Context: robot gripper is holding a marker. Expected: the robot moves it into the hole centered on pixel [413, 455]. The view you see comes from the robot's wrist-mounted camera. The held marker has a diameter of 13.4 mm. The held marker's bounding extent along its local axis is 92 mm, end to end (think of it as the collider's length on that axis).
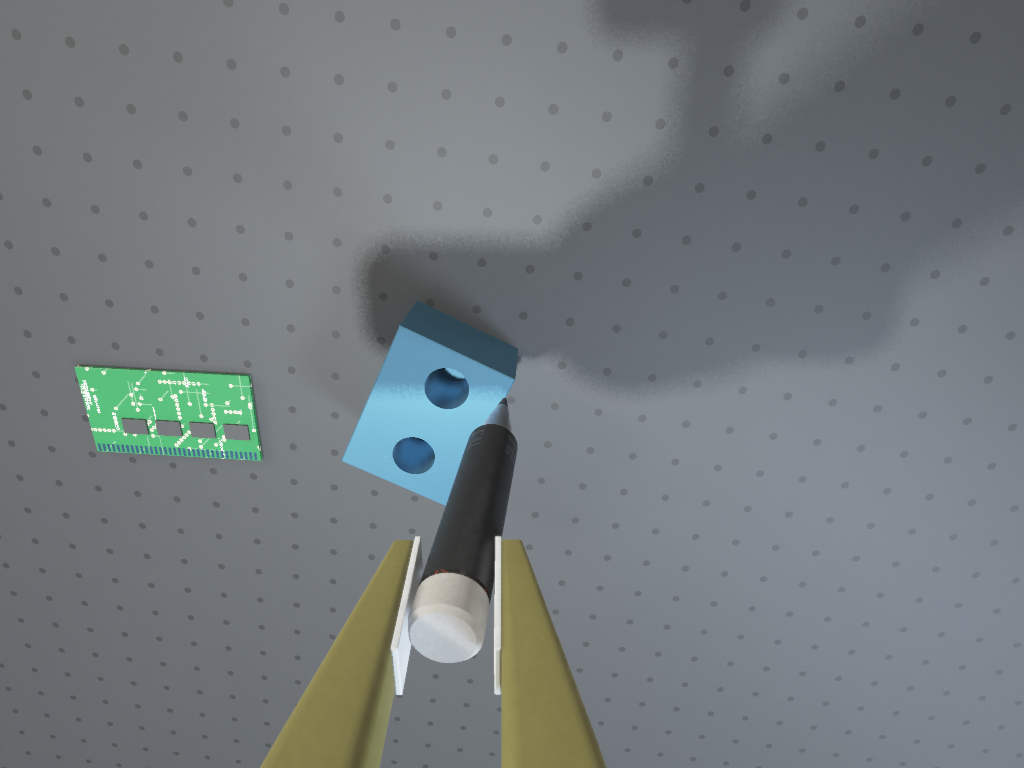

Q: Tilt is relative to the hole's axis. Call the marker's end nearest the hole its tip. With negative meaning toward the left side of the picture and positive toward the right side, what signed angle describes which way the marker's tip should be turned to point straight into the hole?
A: -3°
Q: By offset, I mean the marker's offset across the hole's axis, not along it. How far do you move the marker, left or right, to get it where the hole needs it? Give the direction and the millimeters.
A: 24.0 mm left
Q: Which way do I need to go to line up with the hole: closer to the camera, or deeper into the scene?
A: Deeper into the scene.
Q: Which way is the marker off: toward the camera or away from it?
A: Toward the camera, 35.9 mm.
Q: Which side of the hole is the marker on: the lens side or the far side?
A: the lens side
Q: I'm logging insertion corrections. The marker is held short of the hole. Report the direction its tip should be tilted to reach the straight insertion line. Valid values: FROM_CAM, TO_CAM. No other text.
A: FROM_CAM
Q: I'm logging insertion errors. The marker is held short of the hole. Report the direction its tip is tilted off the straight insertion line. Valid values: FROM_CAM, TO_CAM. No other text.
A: TO_CAM
